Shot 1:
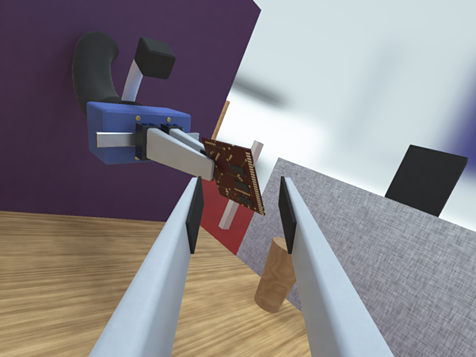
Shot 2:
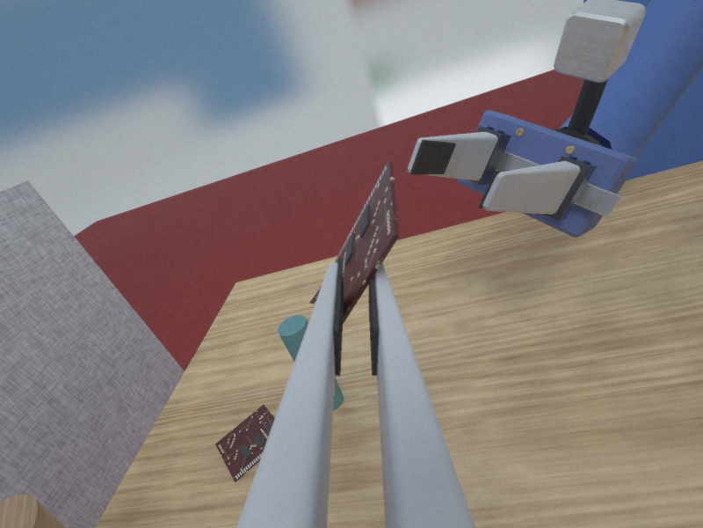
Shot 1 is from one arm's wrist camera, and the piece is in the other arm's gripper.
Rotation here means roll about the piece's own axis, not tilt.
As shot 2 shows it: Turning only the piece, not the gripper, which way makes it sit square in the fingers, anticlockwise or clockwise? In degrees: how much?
anticlockwise, 25 degrees

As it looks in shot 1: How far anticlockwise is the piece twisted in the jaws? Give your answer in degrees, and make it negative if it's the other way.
25
